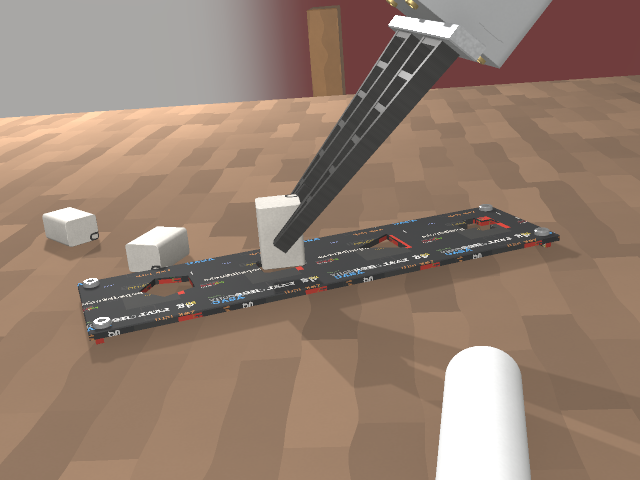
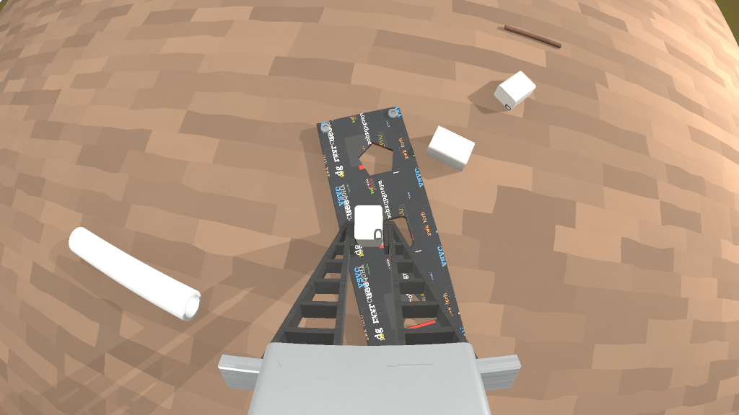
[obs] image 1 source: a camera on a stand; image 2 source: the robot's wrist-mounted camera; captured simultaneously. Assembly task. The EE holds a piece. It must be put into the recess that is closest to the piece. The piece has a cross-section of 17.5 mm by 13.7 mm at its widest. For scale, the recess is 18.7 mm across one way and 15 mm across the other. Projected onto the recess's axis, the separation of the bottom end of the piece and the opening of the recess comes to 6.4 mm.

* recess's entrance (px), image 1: (281, 263)
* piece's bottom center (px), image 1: (282, 261)
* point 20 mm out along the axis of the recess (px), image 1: (276, 218)
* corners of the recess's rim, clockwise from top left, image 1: (255, 262), (295, 254), (307, 264), (265, 272)
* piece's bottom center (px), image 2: (371, 231)
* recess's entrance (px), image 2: (397, 233)
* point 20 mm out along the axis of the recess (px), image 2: (400, 226)
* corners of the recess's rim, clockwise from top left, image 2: (381, 221), (405, 215), (413, 245), (389, 251)
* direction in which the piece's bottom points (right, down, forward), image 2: [0.06, 0.25, 0.97]
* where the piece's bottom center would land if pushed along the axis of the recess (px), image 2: (370, 233)
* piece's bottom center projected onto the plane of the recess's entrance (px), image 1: (284, 275)
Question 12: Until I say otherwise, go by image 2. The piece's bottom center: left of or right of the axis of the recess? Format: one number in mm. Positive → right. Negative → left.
-15.6
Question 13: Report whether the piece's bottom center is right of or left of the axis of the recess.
left
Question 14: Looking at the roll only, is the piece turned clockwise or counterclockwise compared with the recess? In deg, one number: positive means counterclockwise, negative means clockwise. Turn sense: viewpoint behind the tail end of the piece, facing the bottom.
-14
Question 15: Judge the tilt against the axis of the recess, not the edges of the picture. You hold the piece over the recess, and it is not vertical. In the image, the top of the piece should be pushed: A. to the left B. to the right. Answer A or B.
B
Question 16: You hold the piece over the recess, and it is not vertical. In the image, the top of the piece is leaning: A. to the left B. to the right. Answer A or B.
A
